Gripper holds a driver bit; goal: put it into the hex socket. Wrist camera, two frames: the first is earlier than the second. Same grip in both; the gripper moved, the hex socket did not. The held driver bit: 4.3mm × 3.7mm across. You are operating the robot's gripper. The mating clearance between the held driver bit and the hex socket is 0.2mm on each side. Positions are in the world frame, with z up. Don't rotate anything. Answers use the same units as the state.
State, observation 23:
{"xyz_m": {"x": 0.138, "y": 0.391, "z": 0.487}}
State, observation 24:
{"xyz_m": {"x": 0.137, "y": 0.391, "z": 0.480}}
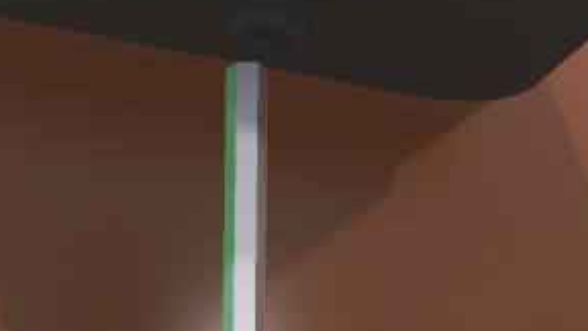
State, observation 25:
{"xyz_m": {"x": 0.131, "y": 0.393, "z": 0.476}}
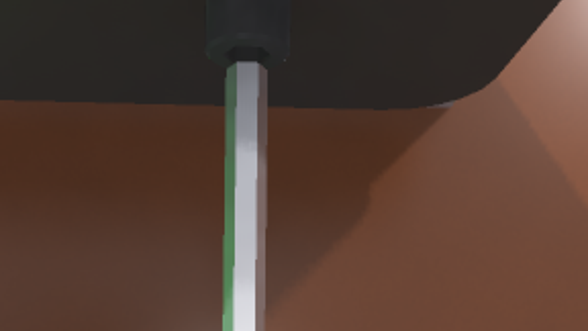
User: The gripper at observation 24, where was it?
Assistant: {"x": 0.137, "y": 0.391, "z": 0.480}
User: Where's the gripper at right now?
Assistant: {"x": 0.131, "y": 0.393, "z": 0.476}
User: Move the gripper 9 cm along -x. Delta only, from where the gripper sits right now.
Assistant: {"x": -0.090, "y": 0.000, "z": 0.000}
